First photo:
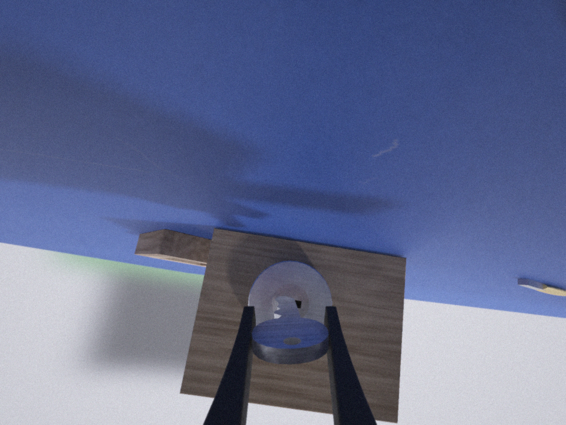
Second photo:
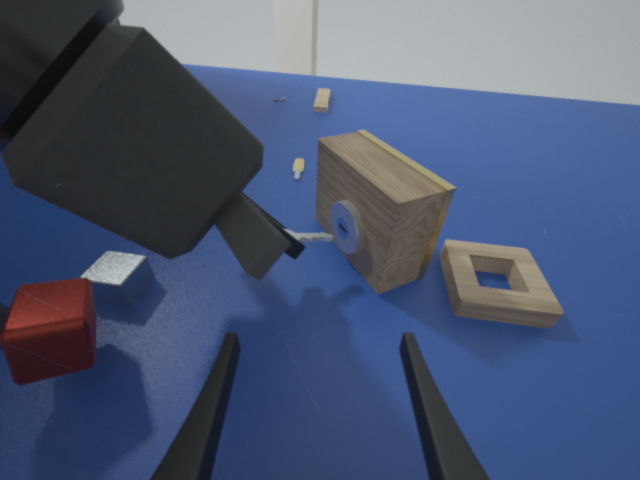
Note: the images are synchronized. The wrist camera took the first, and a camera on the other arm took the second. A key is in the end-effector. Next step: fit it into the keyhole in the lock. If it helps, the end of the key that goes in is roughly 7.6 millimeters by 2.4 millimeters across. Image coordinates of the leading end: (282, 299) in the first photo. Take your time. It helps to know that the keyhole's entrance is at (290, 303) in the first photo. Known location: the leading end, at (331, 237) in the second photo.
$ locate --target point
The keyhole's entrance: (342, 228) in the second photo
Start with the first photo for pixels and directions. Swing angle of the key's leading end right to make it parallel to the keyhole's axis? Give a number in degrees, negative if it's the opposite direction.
1
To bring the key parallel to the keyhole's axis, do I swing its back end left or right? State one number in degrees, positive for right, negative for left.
-1
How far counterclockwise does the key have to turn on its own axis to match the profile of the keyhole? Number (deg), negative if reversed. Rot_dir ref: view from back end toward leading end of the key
-11
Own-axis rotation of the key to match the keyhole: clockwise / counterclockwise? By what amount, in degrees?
11 deg clockwise
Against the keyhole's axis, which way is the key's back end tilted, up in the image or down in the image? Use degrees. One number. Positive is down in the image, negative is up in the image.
16
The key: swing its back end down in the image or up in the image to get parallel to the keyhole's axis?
up
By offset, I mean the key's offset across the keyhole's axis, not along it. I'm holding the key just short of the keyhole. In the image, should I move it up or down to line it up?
down
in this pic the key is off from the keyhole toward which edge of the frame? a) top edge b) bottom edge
a
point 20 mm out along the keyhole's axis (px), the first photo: (295, 305)
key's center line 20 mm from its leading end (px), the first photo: (286, 322)
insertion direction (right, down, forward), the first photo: [-0.07, 0.24, 0.97]
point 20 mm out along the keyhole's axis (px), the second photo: (311, 237)
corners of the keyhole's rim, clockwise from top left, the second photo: (339, 222), (346, 230), (346, 234), (339, 226)
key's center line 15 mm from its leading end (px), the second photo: (307, 237)
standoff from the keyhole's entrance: 9 mm
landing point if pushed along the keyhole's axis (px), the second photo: (346, 233)
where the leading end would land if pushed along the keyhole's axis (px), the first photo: (280, 299)
